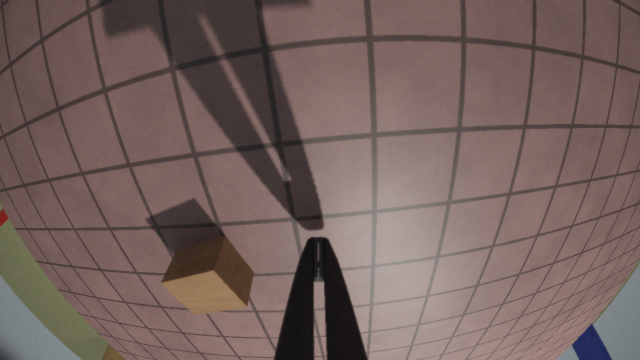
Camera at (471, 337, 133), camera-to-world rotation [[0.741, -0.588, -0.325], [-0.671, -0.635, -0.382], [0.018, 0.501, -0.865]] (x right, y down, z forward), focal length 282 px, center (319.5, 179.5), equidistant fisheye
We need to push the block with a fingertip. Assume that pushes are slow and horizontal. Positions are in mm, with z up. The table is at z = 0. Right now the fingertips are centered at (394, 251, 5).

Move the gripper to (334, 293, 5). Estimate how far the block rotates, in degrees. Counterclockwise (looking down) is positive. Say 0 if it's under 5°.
40

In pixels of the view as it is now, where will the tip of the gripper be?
(206, 248)

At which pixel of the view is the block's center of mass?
(208, 278)
